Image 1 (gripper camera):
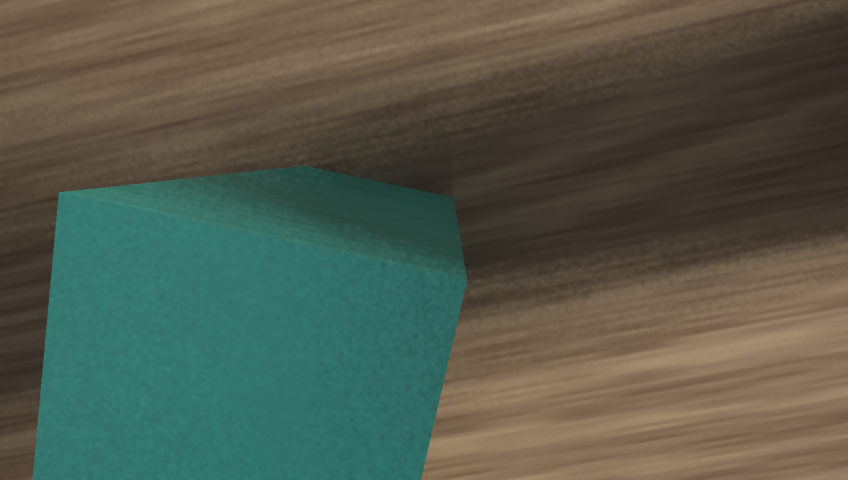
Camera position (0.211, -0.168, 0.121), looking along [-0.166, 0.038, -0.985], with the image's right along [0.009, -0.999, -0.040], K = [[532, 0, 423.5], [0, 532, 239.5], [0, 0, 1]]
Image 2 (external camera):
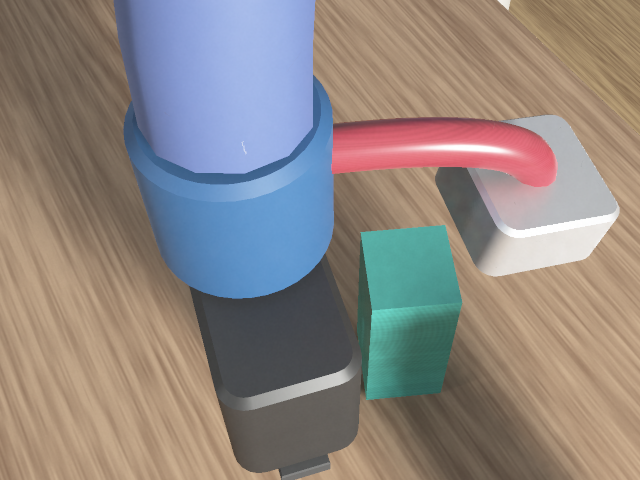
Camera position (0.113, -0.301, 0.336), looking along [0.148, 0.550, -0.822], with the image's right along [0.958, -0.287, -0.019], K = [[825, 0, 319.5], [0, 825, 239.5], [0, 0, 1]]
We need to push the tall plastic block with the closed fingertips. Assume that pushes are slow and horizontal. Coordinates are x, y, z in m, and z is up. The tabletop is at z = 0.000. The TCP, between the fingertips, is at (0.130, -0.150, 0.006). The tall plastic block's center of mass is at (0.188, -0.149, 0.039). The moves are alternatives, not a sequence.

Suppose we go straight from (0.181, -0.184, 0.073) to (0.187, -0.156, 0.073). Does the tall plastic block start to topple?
Yes.

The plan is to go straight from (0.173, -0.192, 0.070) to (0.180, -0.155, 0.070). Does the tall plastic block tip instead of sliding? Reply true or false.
true
